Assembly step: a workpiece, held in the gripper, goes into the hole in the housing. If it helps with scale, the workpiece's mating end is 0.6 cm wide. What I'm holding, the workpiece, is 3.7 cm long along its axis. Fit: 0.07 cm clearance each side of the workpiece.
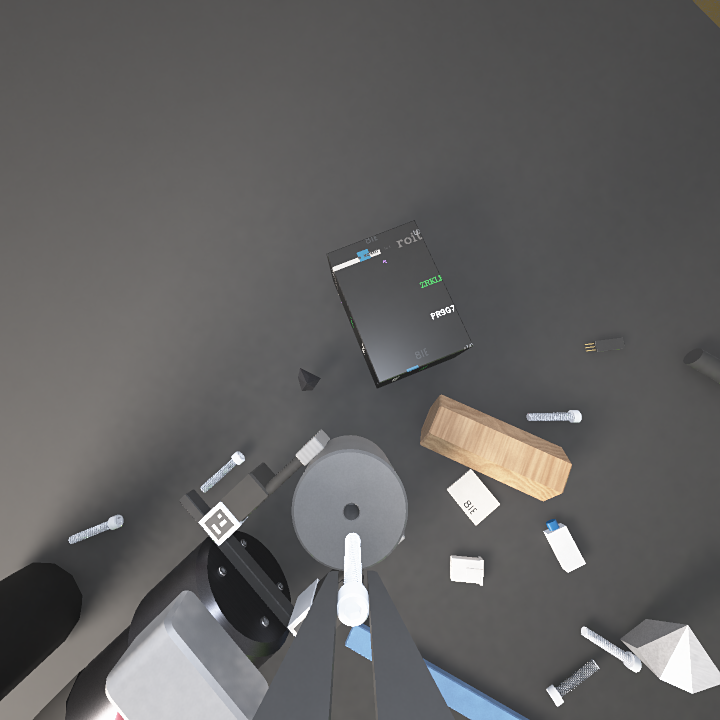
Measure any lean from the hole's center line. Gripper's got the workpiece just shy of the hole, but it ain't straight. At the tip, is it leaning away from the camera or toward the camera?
Toward

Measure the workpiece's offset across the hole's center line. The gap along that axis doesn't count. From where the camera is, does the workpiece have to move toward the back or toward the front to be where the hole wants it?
front

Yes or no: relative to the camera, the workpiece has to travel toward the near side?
Yes

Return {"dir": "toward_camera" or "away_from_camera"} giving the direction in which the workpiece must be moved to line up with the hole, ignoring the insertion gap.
{"dir": "toward_camera"}
